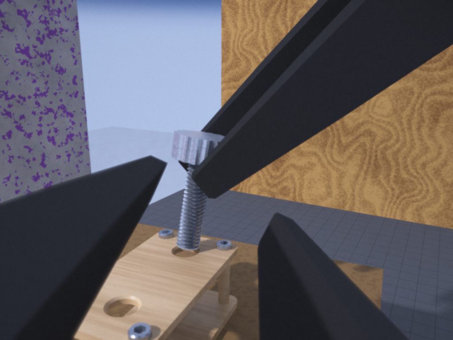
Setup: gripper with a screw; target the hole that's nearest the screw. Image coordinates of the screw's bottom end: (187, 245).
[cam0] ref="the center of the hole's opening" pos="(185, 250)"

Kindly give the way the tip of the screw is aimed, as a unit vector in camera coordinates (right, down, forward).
[-0.16, 0.96, 0.21]
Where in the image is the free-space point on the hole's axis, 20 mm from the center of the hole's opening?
(184, 205)
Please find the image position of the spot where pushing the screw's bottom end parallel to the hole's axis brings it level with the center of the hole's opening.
(187, 249)
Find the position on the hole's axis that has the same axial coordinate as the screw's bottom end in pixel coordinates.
(185, 246)
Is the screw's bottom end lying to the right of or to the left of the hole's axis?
right
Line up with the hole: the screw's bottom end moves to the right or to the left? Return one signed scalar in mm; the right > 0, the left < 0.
-0.9
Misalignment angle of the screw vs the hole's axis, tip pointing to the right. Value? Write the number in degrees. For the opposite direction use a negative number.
-9.1
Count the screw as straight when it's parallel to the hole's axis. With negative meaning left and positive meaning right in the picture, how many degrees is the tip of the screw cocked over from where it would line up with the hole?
-9.1°
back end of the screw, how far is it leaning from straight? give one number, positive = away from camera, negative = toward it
+1.9°
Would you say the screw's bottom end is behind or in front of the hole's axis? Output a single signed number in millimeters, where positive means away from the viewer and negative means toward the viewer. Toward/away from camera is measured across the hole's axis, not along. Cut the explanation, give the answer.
0.5
